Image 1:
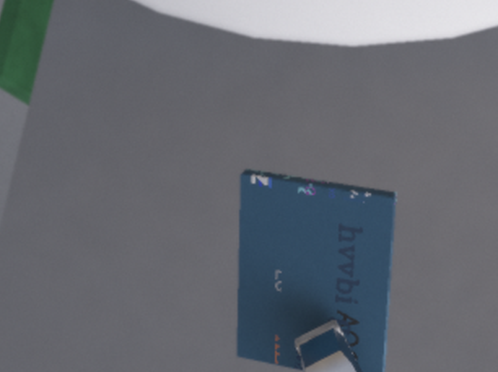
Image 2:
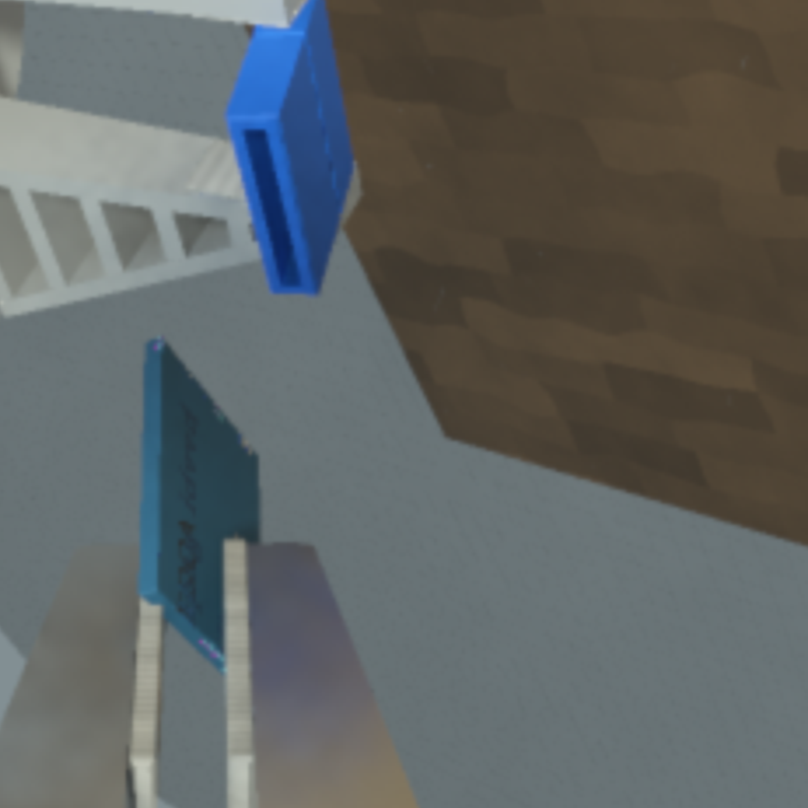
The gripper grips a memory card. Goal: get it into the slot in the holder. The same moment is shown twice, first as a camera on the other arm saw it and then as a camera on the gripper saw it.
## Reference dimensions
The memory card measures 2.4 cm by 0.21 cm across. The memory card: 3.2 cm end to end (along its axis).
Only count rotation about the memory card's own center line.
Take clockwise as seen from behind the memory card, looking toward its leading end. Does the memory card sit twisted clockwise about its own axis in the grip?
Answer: No

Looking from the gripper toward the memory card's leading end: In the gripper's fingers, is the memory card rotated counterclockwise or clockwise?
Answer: Counterclockwise

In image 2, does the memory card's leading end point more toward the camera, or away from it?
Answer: Away
